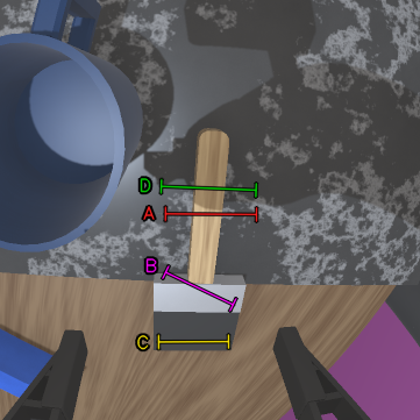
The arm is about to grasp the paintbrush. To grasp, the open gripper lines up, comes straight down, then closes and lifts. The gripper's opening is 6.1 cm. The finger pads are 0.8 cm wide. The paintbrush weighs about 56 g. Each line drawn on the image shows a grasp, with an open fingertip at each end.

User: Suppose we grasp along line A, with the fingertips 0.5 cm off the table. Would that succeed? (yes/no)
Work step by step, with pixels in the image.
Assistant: Open fingertips: (165, 213) and (256, 214)
Way in: clear.
The fingers overlap it by 0.7 cm from their tips.
Width at the pads: 1.8 cm
Once gripped, the pads press on it head-on.
Weight: about 56 g
Center of mass: (199, 285), 5.8 cm horizontally from the middle of where it's gripped
The pads can hold that.
Answer: yes
